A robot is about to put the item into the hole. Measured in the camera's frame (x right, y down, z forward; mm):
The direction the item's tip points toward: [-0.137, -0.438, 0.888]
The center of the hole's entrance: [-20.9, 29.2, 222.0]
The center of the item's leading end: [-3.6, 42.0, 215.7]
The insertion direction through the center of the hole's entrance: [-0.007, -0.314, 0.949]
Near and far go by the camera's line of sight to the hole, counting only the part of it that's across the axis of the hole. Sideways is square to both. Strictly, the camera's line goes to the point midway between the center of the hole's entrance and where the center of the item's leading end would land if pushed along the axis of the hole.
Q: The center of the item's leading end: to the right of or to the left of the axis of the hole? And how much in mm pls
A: 18.2 mm right
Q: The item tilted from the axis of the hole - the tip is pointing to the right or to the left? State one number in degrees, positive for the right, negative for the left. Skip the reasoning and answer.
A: -8.2
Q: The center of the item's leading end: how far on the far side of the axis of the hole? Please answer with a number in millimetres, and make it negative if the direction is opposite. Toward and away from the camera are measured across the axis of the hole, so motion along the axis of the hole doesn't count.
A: 8.4
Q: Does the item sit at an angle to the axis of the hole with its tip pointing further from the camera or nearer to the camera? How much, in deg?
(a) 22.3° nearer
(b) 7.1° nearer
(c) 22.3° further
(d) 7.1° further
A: b
